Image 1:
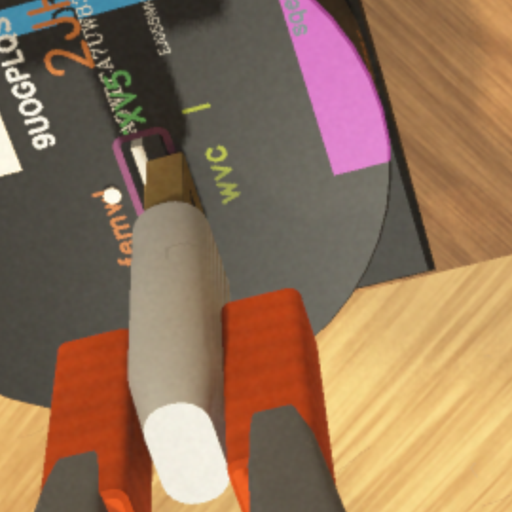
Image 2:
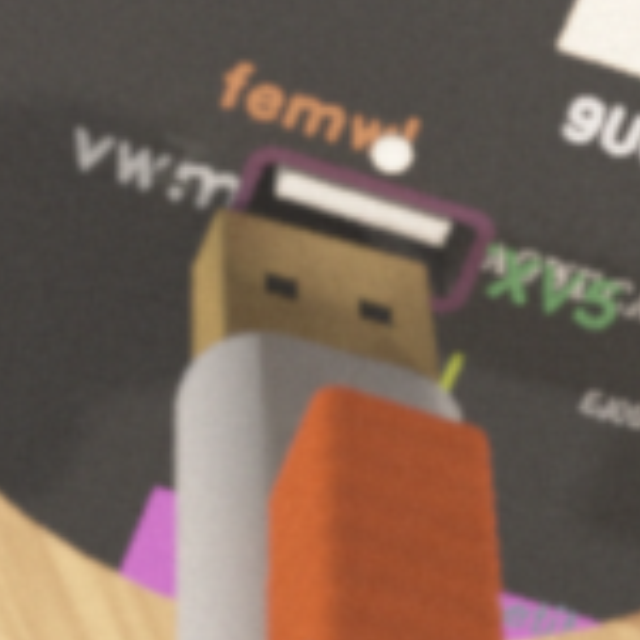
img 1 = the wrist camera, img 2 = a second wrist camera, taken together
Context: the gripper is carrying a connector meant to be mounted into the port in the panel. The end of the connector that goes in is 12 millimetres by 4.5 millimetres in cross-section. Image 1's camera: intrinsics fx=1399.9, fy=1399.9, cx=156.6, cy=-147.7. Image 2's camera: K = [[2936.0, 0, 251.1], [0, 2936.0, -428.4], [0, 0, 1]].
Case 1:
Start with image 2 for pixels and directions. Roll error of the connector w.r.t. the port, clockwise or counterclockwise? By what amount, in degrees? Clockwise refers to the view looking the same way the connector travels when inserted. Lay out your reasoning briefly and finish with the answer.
Across its tip, its midline runs from (205, 237) to (412, 295)
Matched to the port, that would run from (205, 237) to (412, 295)
So it's rolled about 0°
Answer: 0°
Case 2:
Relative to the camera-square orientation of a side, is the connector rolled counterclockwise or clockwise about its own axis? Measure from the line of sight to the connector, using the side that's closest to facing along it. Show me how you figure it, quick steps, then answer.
Across its tip, its midline runs from (205, 237) to (412, 295)
Square to the camera, that would run from (199, 274) to (419, 259)
So it's rolled about 23° clockwise
Answer: clockwise
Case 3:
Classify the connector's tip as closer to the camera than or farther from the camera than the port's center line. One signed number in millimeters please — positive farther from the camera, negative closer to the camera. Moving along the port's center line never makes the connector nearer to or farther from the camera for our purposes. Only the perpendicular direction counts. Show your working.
Image 2: tip at (309, 266), port at (357, 230)
Image 1: tip at (179, 200), port at (156, 183)
Let g be the gap along the axis, d the offset away from image 2's camera, and s the offset to the right in image 2
s ≈ -2.7 mm
In image 2 it looks 1.9 mm out along the axis: 0.54 g + 0.84 d + 0.01 s = 1.9
In image 1 it looks 1.9 mm out along the axis: 0.55 g - 0.53 d - 0.64 s = 1.9
Solving: g = 1.6 mm, d = 1.3 mm
Answer: 1.3
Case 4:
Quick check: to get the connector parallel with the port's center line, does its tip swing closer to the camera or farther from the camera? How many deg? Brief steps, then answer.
If it were straight, the connector would be seen about 33° from end-on
It's seen about 37° from end-on
Its back end leans 37 - 33 = 4° farther from the camera, so its tip points closer to the camera
Answer: 4° farther
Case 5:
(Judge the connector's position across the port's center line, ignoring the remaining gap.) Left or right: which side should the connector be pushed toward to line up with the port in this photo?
right
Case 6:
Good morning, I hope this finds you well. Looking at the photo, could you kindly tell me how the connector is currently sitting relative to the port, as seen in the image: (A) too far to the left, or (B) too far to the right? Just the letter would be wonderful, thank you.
A
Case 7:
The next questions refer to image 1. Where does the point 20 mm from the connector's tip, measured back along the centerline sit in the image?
(182, 303)
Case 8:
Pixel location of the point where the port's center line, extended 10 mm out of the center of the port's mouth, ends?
(154, 235)
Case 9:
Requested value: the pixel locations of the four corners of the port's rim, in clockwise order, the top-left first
(118, 143), (161, 132), (193, 221), (151, 232)
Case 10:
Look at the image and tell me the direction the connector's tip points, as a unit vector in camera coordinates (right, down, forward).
[0.00, -0.28, 0.96]
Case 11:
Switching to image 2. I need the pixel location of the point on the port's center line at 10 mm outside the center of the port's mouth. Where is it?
(361, 337)
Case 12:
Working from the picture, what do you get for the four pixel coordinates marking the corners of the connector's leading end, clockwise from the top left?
(219, 204), (426, 263), (397, 327), (192, 269)
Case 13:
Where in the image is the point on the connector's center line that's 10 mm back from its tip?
(317, 385)
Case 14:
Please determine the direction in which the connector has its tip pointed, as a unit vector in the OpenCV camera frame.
[-0.02, -0.39, 0.92]
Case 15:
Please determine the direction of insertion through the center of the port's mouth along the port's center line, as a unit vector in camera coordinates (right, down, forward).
[0.02, -0.34, 0.94]
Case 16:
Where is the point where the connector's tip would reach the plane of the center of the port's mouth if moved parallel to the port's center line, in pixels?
(309, 251)
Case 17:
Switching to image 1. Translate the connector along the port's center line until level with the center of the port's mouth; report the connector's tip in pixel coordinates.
(179, 192)
